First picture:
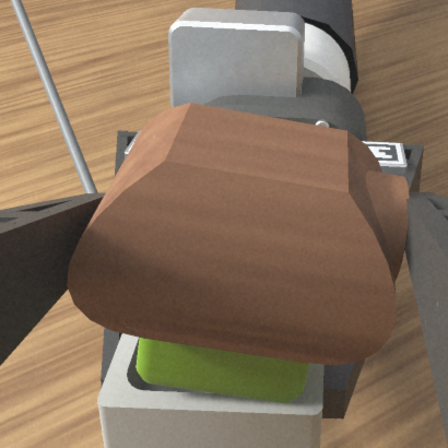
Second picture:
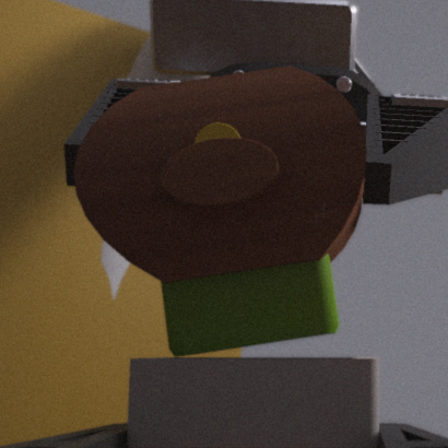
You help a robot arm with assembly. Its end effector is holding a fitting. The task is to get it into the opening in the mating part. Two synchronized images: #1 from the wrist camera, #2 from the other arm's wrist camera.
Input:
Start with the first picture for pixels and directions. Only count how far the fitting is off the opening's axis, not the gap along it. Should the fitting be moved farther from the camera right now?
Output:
Yes
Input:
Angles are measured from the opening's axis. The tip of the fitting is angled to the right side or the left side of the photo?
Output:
It is angled to the left side.
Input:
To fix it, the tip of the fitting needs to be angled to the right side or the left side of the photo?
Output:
It needs to be angled to the right side.
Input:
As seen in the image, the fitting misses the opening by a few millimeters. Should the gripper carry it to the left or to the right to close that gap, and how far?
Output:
To the left, 1 mm
